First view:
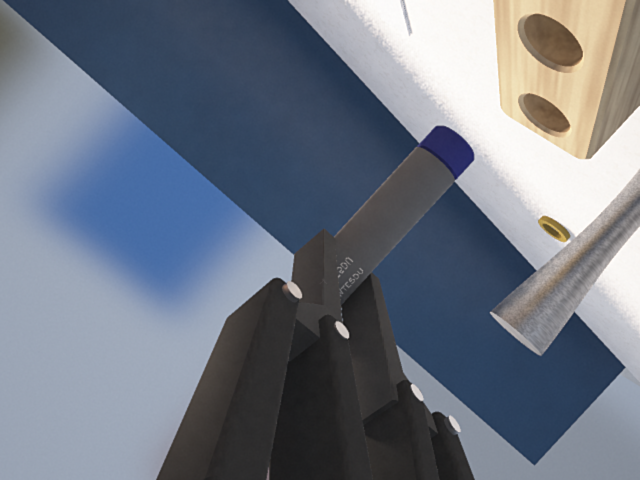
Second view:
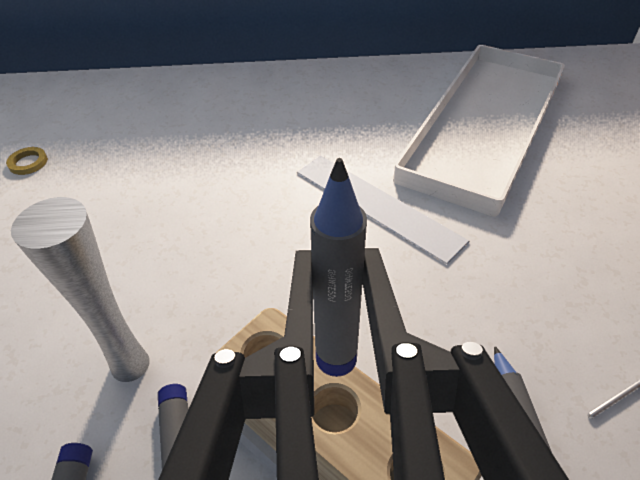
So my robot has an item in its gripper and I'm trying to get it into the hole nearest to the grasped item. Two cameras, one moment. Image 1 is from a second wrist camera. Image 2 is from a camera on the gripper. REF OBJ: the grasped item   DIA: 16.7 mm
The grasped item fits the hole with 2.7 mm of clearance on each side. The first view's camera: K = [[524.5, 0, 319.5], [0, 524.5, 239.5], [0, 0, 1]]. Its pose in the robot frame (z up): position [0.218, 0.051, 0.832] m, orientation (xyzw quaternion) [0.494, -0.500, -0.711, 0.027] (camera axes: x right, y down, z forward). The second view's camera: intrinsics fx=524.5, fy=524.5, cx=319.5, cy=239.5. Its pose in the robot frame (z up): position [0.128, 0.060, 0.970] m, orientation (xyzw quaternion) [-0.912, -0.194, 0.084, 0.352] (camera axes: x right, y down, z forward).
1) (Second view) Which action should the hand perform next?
It's lined up and straight, so push it straight in.
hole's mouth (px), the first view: (549, 44)
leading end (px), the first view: (456, 141)
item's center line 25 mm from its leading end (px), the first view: (404, 198)
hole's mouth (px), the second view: (334, 407)
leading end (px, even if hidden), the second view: (336, 359)
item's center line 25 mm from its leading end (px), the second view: (336, 324)
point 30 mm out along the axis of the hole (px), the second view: (334, 376)
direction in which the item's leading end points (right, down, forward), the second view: [0.02, 0.67, 0.74]
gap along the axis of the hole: 43 mm
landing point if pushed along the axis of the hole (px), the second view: (335, 405)
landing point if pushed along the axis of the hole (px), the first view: (546, 42)
